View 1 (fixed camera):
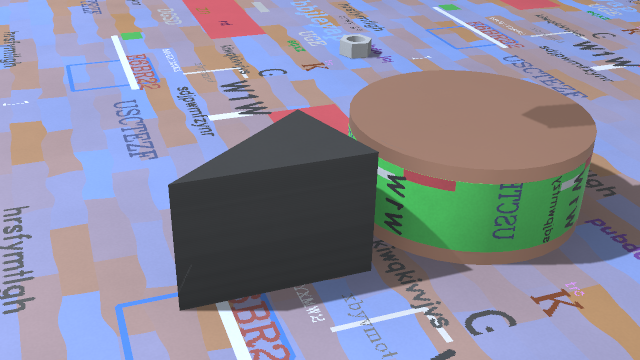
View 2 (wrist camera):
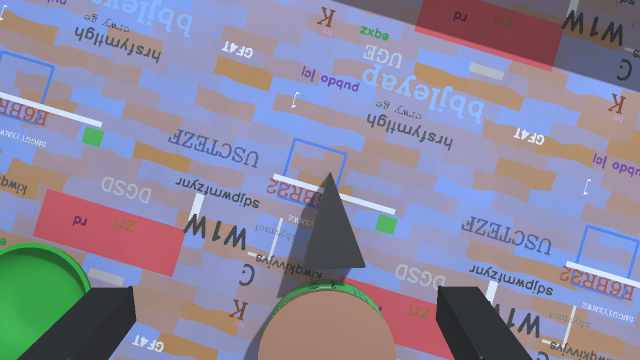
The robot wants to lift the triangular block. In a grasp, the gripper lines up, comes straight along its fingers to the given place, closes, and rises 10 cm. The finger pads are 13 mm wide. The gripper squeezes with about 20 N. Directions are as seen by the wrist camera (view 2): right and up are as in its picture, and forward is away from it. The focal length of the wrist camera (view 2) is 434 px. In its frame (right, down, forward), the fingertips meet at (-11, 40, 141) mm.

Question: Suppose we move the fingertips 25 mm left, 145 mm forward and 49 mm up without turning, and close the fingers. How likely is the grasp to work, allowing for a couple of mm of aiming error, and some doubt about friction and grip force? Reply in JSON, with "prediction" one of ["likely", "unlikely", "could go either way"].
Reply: {"prediction": "unlikely"}
